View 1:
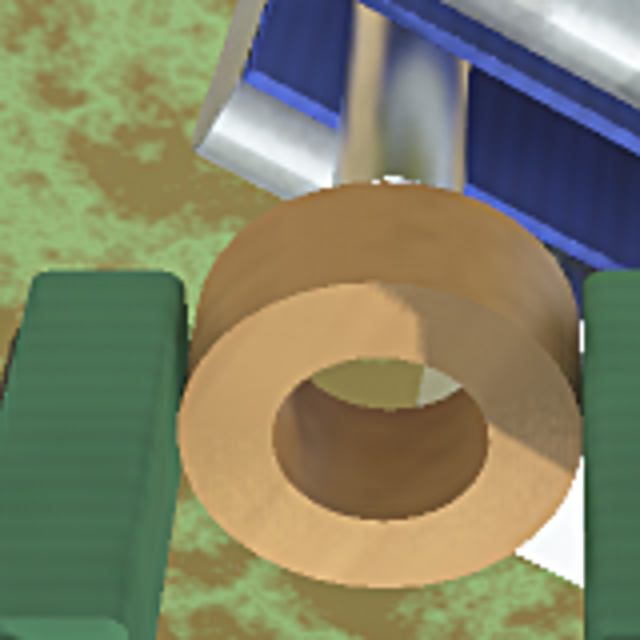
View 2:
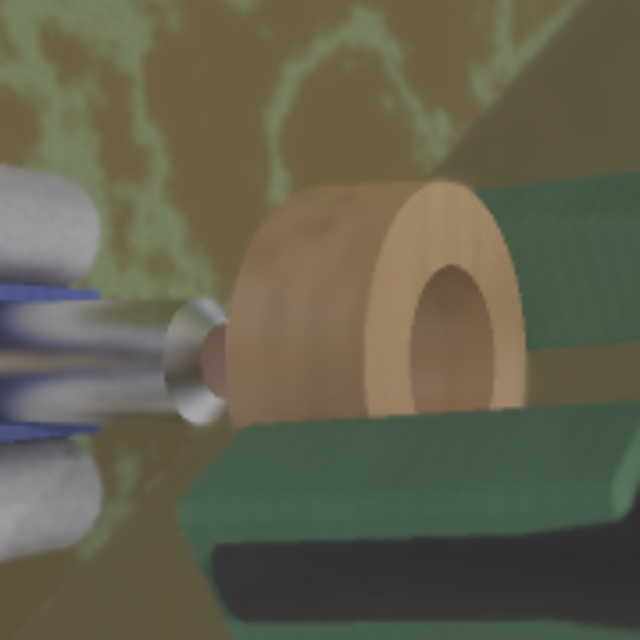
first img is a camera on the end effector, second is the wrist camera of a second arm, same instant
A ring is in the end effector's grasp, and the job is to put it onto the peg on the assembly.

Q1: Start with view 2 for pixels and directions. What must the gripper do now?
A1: It's lined up and straight, so guide it straight on.
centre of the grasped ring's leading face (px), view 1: [388, 331]
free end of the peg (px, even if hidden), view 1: [393, 250]
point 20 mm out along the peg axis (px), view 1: [375, 510]
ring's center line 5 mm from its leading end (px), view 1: [383, 395]
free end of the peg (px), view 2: [224, 361]
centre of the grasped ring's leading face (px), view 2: [325, 361]
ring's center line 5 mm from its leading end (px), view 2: [402, 361]
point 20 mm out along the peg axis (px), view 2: [531, 359]
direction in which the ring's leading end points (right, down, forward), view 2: [-0.96, 0.01, 0.29]
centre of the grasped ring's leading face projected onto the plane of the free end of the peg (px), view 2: [224, 362]
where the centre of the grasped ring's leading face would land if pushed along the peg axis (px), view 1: [394, 248]
